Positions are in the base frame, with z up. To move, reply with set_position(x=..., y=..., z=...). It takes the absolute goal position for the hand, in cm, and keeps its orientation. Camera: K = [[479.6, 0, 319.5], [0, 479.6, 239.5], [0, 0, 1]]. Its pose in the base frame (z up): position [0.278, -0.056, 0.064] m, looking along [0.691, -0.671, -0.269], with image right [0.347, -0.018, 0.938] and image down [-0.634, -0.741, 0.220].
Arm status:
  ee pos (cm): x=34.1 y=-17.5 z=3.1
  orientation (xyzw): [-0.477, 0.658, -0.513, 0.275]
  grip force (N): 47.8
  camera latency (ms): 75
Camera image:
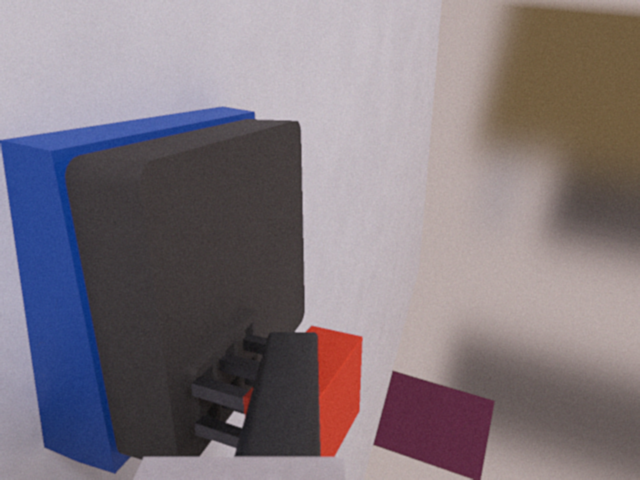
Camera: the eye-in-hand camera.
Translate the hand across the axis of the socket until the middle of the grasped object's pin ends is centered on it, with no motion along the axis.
set_position(x=34.7, y=-18.0, z=3.1)
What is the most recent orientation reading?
[-0.477, 0.658, -0.513, 0.275]
